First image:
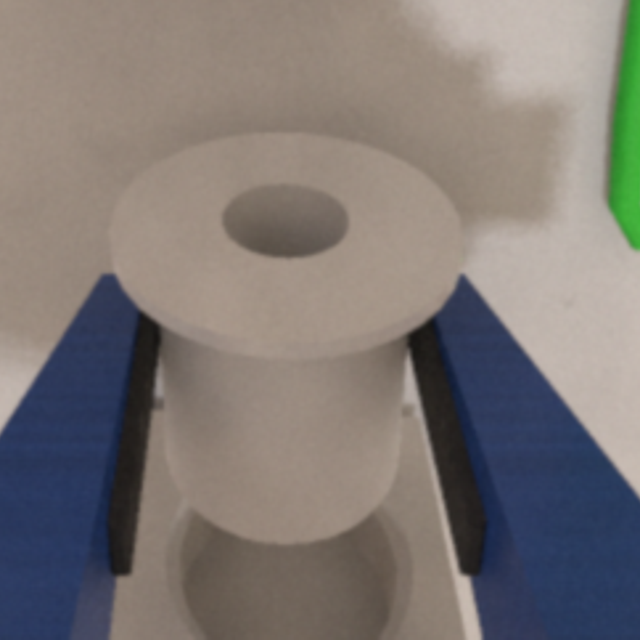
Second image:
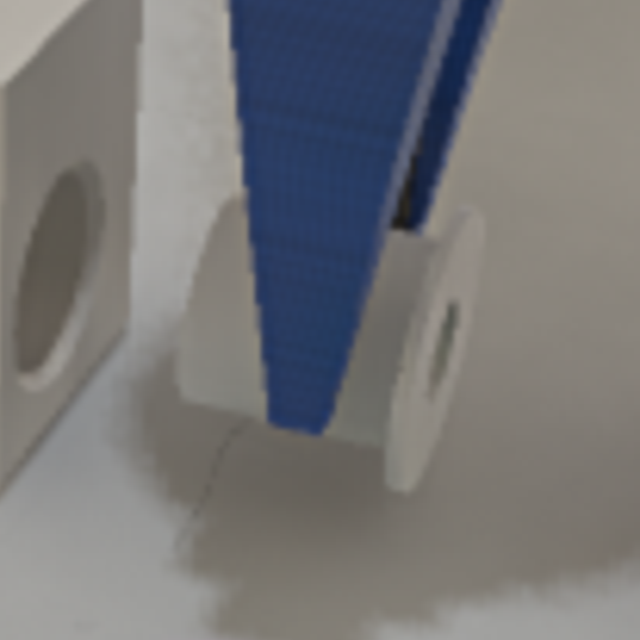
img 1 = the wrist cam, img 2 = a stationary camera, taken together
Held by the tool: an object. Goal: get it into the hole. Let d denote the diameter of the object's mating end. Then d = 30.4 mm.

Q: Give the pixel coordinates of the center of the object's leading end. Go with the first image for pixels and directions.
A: (281, 437)
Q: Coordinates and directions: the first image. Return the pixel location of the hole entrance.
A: (288, 551)
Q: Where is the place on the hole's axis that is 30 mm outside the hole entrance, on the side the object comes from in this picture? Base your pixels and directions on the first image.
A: (301, 392)
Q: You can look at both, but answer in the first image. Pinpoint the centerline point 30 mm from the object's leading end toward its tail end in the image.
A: (285, 244)
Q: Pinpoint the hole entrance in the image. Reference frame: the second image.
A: (60, 275)
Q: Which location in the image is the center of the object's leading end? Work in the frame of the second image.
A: (212, 297)
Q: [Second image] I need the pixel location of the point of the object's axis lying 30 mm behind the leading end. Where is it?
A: (416, 345)
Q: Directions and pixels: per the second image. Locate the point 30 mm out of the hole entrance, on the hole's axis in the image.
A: (255, 318)
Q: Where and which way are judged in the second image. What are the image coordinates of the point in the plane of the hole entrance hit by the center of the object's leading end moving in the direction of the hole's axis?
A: (66, 265)
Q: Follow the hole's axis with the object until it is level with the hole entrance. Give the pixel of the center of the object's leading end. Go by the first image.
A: (273, 554)
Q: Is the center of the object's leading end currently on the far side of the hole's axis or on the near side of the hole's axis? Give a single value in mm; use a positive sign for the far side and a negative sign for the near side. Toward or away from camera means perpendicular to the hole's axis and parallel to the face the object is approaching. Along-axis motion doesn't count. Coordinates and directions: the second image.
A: 2
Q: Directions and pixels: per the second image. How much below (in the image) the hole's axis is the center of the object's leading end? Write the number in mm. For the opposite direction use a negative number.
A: -2
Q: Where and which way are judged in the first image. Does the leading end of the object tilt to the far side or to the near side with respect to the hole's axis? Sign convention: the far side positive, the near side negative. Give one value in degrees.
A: -2
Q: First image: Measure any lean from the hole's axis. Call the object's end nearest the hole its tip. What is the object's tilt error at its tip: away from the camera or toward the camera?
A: The tip is off by 2° toward the camera.
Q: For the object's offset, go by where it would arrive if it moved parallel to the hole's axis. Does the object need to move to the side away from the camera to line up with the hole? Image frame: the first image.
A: Yes
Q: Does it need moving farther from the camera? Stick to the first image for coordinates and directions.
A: Yes.
